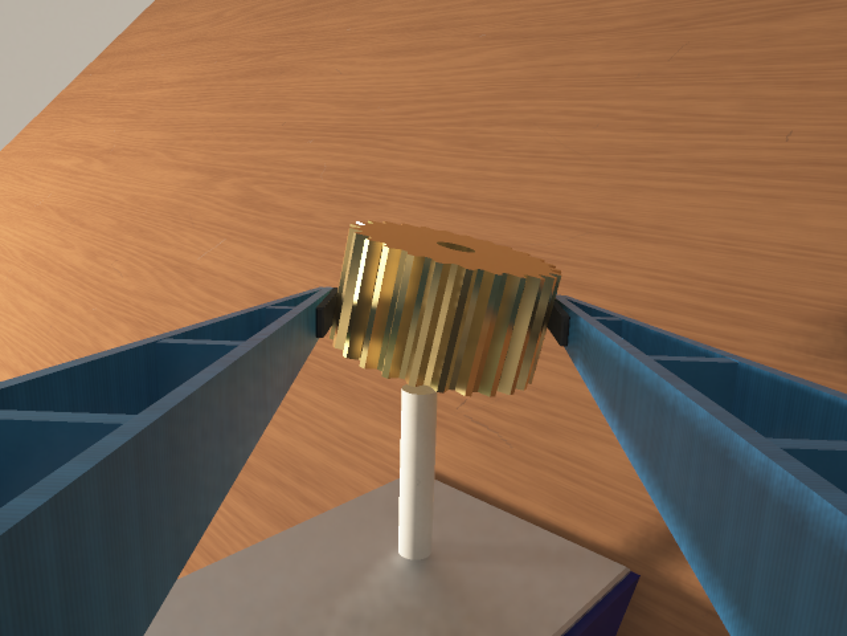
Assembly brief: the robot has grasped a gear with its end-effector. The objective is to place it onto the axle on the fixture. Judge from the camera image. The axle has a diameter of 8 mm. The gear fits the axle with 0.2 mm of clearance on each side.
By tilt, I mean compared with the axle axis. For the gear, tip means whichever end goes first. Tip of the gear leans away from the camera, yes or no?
Yes

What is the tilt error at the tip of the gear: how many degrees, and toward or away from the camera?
2° away from the camera

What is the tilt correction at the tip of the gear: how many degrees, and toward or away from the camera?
2° toward the camera

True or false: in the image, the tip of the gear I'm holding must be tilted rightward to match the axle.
True

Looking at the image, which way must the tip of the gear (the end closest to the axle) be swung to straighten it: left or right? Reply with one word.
right

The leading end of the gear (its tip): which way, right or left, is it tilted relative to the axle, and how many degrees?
Left, 11°

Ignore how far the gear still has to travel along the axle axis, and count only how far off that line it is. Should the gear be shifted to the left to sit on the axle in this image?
Yes

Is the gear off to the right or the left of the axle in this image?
The right
